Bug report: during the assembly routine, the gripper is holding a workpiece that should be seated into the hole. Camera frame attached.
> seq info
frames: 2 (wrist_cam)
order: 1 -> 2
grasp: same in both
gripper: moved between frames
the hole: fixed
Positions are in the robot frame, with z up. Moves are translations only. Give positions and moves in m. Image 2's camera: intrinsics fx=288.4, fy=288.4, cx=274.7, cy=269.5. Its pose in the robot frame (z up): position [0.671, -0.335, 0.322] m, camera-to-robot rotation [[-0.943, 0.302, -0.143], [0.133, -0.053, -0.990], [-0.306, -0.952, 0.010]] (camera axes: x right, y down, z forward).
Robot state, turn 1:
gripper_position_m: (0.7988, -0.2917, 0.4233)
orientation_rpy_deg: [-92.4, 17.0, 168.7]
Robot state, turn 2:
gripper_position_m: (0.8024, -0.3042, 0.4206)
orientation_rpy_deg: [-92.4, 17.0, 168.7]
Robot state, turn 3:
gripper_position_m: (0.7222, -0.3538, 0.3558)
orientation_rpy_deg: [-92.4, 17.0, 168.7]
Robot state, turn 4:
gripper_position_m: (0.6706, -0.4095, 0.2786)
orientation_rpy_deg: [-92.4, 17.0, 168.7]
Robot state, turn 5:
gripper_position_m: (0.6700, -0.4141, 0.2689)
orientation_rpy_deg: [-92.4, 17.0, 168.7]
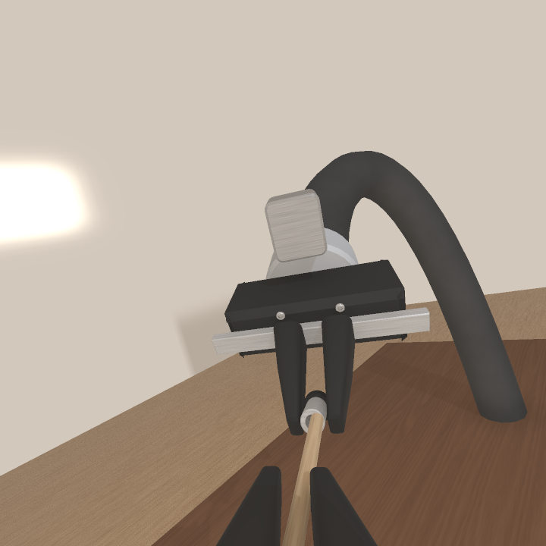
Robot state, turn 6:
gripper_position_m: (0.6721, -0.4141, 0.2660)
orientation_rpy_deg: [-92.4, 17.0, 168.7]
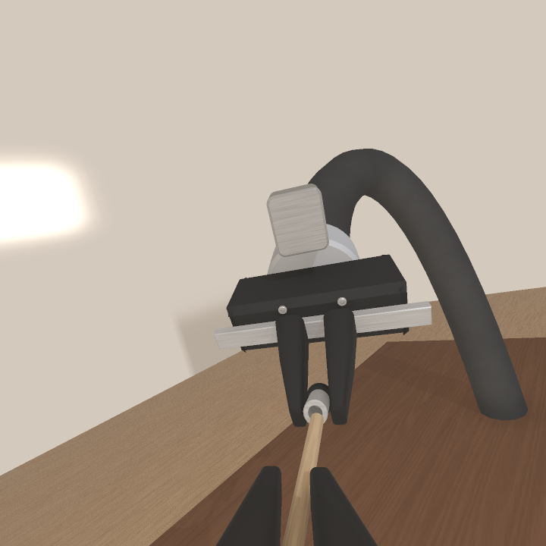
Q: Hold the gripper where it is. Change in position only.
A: (0.0000, 0.0000, 0.0000)
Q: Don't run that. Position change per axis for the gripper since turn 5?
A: (0.0021, 0.0000, -0.0029)
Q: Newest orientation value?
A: [-92.4, 17.0, 168.7]
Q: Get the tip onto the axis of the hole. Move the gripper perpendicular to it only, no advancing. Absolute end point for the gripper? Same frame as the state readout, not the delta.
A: (0.6730, -0.4146, 0.2668)
